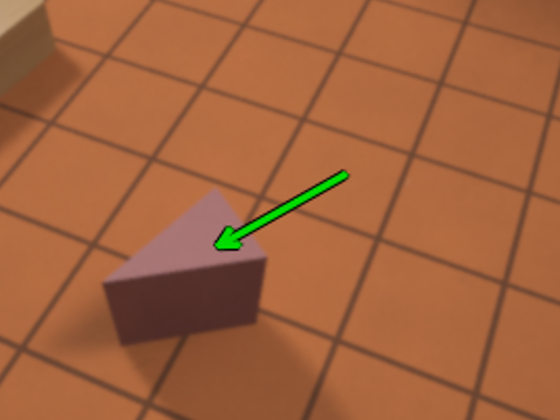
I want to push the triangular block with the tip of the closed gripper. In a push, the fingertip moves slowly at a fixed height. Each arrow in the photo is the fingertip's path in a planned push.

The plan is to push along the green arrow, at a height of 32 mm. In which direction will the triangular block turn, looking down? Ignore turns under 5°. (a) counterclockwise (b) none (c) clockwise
b
